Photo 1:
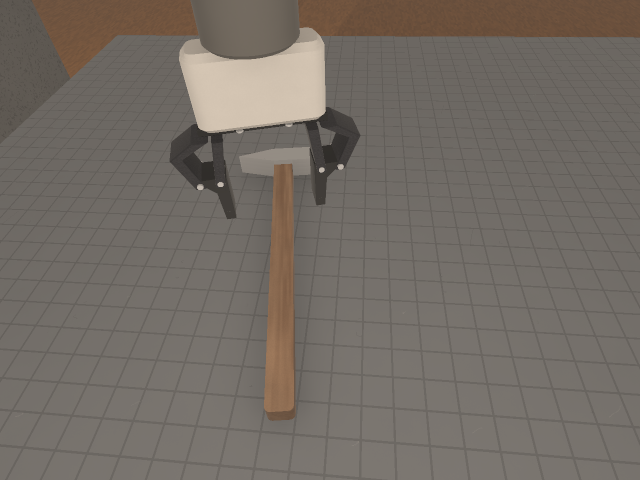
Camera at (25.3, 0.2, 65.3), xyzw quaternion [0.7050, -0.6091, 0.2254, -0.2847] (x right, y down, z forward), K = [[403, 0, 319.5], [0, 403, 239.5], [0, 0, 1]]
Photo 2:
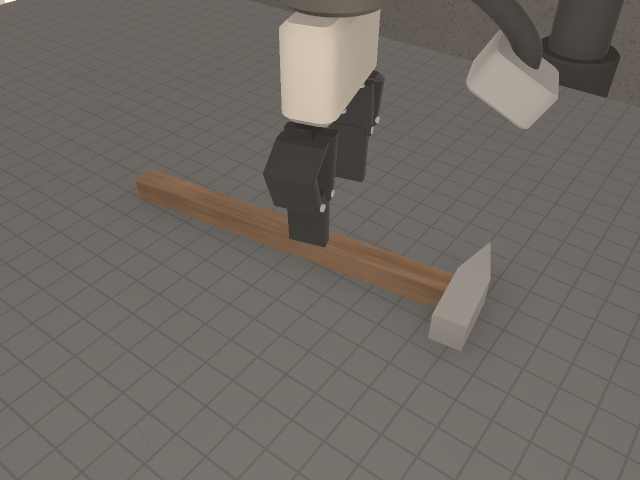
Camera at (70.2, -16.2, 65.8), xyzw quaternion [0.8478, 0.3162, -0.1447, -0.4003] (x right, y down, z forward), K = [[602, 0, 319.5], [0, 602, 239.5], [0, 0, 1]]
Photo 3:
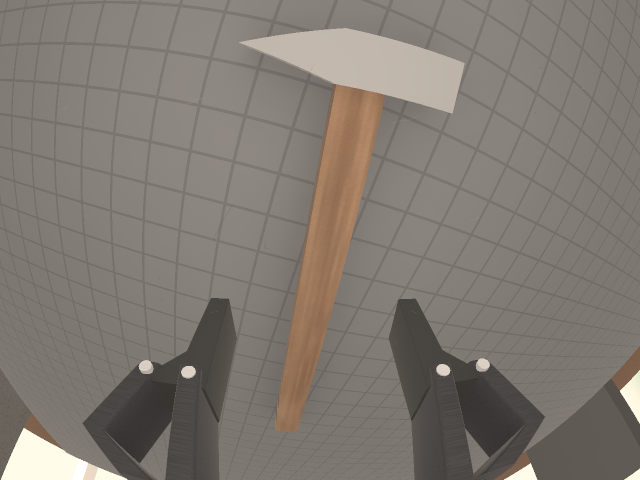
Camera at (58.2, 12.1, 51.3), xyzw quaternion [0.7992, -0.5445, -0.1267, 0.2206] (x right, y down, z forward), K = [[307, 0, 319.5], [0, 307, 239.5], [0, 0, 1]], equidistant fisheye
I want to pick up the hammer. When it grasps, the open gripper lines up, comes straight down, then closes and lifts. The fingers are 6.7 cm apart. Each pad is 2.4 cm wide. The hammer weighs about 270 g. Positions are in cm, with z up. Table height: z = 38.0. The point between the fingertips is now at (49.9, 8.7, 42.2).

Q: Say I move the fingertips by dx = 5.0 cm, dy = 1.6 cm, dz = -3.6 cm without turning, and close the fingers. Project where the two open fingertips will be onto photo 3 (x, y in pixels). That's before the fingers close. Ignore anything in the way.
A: (242, 169) and (397, 172)

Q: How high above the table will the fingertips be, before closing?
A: 0.7 cm

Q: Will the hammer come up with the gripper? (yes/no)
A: yes

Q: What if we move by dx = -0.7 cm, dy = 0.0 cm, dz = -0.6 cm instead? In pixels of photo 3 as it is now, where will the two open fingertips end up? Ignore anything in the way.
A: (233, 321) and (383, 321)

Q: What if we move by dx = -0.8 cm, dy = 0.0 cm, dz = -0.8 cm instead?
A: (232, 319) and (380, 320)
